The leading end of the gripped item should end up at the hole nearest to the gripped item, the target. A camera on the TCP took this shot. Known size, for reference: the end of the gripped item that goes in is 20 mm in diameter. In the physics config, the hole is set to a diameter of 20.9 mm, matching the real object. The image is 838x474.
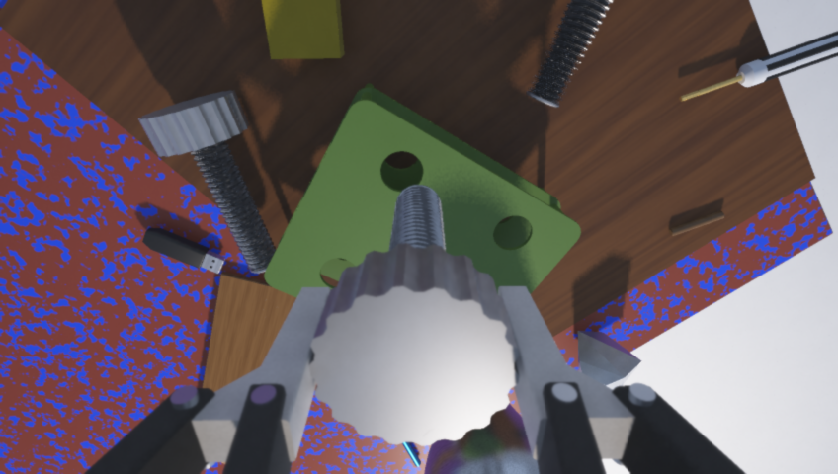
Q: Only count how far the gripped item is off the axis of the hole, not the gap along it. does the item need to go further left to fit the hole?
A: yes

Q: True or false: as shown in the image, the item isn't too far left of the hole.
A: True

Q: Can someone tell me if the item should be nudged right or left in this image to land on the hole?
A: It should be nudged left.

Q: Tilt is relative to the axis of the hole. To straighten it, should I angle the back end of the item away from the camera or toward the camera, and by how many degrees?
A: Away from the camera, 2.3 degrees

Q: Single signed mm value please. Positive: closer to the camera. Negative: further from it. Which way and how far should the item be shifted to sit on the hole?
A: 5.8

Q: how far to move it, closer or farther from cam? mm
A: closer, 5.8 mm

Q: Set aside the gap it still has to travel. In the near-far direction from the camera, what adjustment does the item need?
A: Move it nearer the camera.

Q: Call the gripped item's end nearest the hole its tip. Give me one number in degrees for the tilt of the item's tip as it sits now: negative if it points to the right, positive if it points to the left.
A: -3.4°

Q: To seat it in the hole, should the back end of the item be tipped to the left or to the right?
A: right

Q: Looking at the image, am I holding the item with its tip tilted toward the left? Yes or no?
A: No
